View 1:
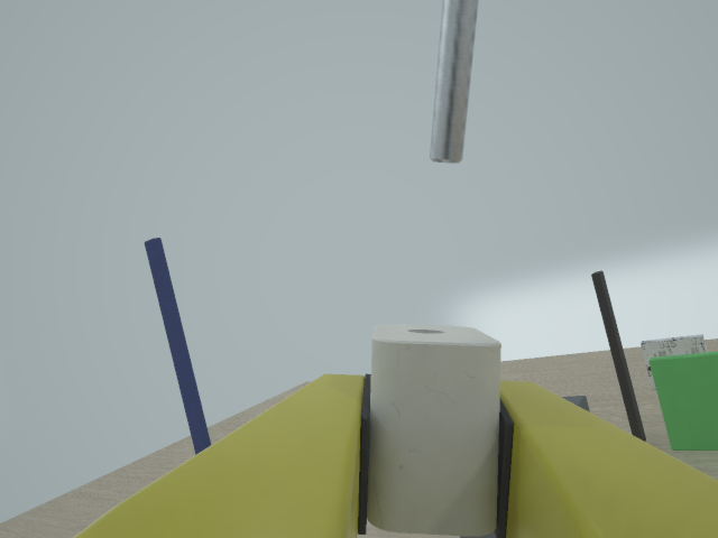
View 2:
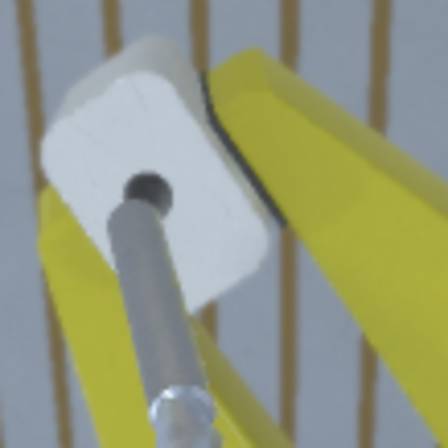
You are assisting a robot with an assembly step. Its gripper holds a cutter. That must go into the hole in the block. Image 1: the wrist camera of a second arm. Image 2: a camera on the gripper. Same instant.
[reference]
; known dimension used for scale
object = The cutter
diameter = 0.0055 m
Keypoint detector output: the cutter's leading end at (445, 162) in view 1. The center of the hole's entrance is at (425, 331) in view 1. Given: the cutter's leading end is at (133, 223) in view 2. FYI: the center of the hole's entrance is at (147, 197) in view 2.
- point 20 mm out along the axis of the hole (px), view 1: (429, 206)
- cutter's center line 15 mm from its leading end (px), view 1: (454, 66)
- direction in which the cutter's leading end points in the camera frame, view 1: [-0.05, 0.97, 0.25]
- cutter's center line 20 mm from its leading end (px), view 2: (159, 324)
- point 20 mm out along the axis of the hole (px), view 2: (136, 245)
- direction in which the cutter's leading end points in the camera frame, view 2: [-0.17, -0.63, 0.76]
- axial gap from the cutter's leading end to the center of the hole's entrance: 28.0 mm
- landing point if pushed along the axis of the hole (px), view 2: (149, 158)
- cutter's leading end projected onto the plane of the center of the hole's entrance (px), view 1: (440, 329)

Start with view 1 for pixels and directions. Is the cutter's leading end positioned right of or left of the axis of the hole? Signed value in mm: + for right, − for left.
+2.4

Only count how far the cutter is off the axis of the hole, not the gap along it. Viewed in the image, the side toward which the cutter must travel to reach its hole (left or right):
Left

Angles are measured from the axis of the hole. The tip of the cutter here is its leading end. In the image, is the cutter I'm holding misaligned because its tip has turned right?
No

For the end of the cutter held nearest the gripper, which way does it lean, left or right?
right

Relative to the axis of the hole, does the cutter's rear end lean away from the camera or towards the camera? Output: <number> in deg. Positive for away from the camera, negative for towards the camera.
-15

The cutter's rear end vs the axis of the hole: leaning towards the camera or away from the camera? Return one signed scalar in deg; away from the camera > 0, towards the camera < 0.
-15

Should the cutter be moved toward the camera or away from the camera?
toward the camera

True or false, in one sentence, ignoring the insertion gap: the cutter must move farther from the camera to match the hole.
False, it must not move farther from the camera.

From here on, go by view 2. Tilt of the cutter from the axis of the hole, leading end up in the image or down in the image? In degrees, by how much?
12° up

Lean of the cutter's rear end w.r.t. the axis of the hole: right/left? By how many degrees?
10° right
